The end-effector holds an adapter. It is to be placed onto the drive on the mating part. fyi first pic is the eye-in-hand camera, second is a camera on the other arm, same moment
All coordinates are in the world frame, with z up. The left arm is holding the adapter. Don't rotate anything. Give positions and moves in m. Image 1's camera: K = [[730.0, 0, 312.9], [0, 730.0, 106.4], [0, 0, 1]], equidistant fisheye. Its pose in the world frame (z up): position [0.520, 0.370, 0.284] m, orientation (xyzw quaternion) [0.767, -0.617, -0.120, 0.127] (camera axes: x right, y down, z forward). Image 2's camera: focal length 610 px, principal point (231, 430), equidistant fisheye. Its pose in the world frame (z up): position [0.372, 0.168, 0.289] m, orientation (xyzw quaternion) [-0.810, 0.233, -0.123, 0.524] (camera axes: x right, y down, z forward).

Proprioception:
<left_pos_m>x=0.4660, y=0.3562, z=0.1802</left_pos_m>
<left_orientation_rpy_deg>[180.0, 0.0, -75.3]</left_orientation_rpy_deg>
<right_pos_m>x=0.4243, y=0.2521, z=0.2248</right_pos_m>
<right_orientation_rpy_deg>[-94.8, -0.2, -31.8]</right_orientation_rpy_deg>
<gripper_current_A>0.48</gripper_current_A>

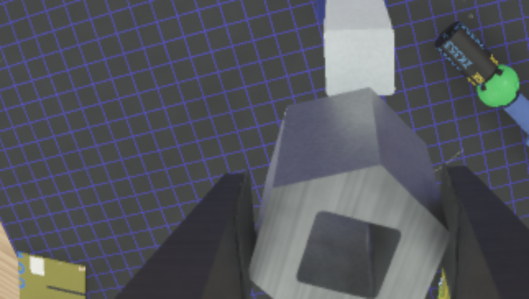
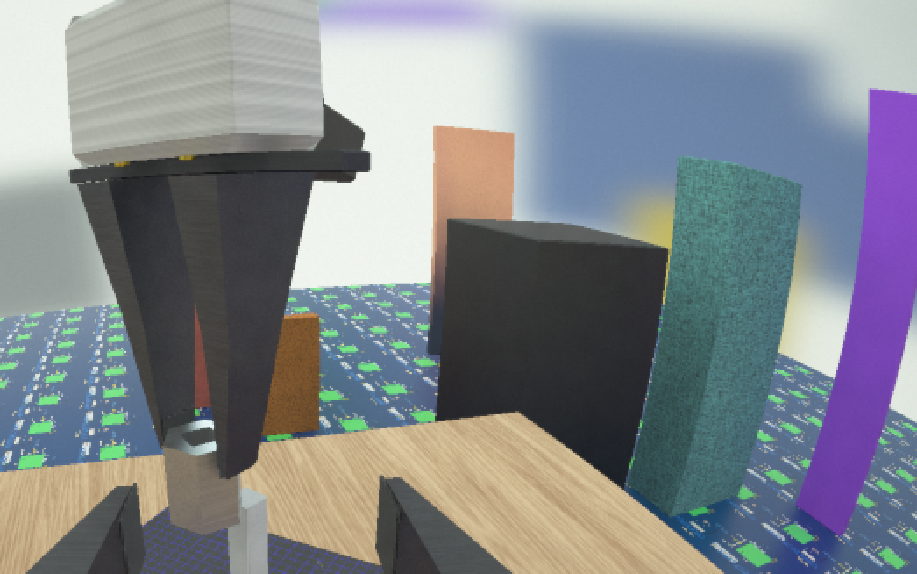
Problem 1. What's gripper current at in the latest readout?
0.48 A
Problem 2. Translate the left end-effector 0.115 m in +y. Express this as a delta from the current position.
x=0.0000, y=0.1150, z=0.0000
